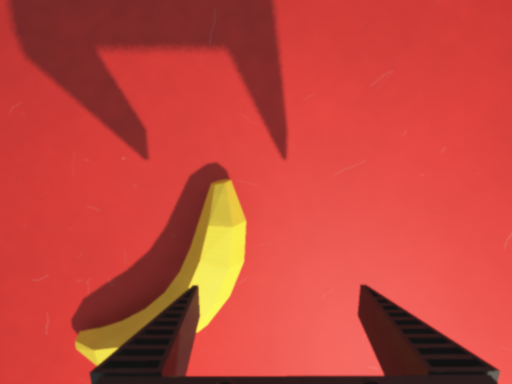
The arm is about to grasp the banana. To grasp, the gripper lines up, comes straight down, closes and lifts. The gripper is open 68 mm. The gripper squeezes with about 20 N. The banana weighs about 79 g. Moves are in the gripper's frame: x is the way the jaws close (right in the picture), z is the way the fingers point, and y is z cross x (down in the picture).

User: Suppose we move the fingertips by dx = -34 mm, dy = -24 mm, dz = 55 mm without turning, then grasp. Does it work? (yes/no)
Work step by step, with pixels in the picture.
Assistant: Open fingertips: [156, 209] and [272, 208]
Their height above the table: 4 mm
Way in: clear.
The fingers overlap it by 20 mm from their tips.
Width at the pads: 26 mm
Once gripped, the pads press on it about 10° from head-on.
Weight: about 79 g
Center of mass: [176, 299], 59 mm horizontally from the middle of where it's gripped
The pads can hold that.
Answer: yes

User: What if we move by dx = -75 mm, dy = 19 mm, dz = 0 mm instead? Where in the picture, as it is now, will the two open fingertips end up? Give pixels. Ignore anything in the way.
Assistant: [30, 339] and [184, 338]

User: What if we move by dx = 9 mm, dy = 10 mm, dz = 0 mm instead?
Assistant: [220, 320] and [376, 319]

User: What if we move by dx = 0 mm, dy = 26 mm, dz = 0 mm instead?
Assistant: [202, 351] and [354, 351]

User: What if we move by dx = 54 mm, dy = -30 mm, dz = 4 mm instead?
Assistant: [328, 231] and [492, 231]

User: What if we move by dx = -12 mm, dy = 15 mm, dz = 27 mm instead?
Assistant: [186, 294] and [315, 294]

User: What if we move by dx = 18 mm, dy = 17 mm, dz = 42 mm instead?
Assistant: [245, 282] and [362, 281]

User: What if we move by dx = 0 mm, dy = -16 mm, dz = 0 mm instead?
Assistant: [197, 267] and [361, 266]

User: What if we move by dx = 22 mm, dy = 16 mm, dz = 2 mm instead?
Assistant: [250, 329] and [403, 328]
